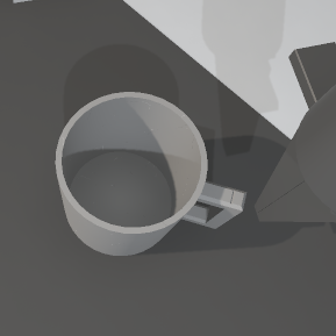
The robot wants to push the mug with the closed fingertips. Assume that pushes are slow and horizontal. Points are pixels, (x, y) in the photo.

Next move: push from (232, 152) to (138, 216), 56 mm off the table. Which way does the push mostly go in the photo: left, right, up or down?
left

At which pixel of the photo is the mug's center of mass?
(131, 189)

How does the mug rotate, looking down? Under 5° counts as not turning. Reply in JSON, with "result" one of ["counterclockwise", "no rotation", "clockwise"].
{"result": "clockwise"}
